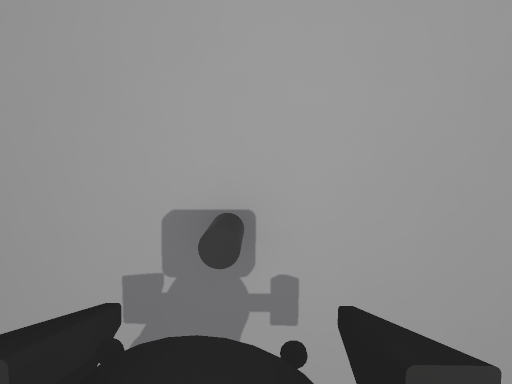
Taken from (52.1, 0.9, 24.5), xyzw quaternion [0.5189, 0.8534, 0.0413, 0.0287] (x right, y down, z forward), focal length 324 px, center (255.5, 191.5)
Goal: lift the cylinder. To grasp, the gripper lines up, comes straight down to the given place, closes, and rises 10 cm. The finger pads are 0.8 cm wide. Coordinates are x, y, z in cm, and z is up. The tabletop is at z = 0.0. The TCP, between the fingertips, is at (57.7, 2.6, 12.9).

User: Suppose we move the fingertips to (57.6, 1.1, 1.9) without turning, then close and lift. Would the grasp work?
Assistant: Yes.

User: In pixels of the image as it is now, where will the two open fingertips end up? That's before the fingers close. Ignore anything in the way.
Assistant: (168, 229) and (282, 231)

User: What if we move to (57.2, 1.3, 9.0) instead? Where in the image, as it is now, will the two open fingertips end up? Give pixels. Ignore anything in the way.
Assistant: (136, 254) and (300, 256)

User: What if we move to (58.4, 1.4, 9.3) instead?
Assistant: (126, 278) and (292, 280)
